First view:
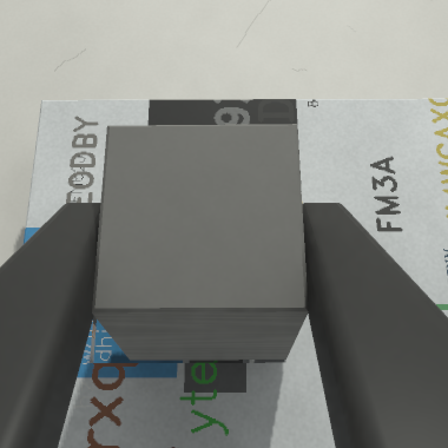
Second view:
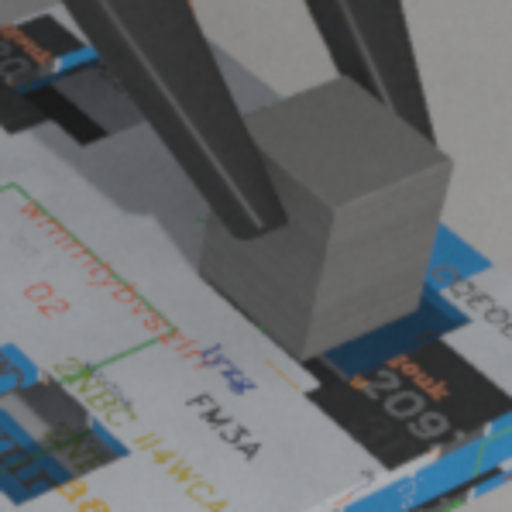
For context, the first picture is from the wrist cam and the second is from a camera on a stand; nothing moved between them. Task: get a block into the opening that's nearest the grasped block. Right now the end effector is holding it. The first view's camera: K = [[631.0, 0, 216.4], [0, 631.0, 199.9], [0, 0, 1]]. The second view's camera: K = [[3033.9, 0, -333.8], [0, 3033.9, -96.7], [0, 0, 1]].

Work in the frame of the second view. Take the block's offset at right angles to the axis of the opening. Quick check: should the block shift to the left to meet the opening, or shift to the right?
It should shift to the right.
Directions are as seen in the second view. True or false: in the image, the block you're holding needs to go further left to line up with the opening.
False
